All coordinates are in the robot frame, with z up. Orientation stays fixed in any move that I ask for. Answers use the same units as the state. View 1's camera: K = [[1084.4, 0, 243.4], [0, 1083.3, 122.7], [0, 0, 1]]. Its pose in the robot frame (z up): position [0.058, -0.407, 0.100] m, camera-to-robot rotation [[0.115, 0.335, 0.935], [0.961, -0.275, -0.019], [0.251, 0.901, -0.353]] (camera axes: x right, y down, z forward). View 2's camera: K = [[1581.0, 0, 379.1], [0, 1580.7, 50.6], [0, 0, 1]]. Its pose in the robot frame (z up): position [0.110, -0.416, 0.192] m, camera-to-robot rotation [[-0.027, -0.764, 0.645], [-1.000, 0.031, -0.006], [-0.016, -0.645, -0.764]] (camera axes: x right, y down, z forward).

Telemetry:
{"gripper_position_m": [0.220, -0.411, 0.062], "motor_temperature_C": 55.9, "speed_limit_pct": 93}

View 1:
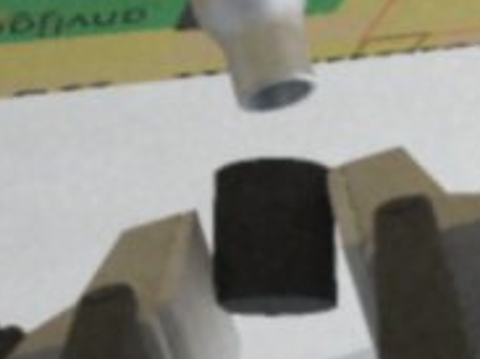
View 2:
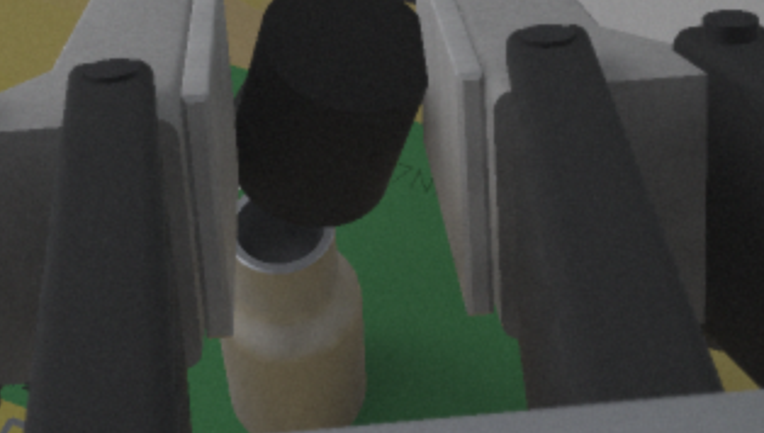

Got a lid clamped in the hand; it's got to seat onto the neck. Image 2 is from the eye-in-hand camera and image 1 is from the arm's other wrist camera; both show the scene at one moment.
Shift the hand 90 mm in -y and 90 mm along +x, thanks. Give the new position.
[0.310, -0.501, 0.062]
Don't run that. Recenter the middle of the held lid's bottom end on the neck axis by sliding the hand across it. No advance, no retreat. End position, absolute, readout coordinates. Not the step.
[0.219, -0.407, 0.062]
